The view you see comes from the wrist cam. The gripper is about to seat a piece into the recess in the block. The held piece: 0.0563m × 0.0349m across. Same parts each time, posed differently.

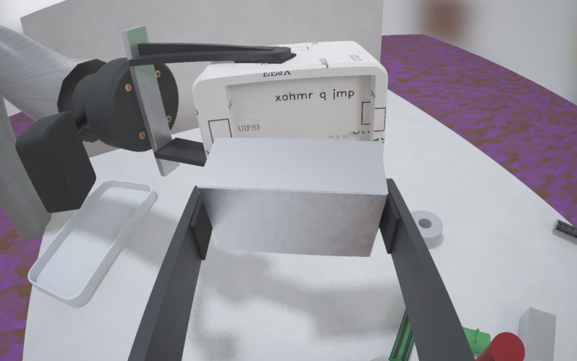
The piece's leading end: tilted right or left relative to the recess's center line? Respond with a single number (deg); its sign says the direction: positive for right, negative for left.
7
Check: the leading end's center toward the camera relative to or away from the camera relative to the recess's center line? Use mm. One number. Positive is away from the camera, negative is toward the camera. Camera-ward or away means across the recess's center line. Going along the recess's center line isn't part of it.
6
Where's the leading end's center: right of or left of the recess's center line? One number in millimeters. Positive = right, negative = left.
-4
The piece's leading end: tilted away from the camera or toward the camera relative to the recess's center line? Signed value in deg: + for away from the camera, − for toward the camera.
-11
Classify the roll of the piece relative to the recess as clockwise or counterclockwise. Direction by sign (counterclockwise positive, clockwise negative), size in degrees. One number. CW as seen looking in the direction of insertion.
-2
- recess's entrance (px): (303, 124)
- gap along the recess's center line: 30 mm

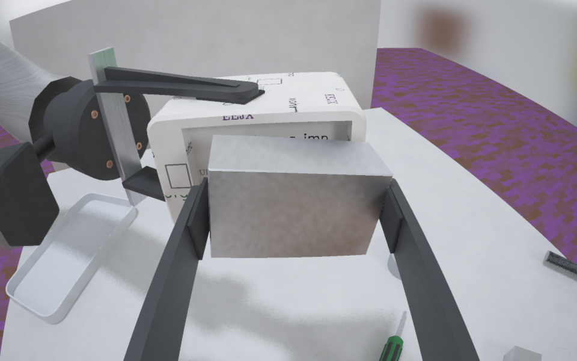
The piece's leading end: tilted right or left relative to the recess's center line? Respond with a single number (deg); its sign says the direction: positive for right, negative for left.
-8
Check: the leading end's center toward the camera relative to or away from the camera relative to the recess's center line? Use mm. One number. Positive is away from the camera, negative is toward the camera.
-2
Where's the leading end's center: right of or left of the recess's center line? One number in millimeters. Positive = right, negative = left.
8
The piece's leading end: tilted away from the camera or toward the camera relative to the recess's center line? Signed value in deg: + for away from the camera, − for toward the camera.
1
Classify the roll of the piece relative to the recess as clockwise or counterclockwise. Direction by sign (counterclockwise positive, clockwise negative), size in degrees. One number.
-9
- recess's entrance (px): (268, 173)
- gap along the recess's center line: 7 mm
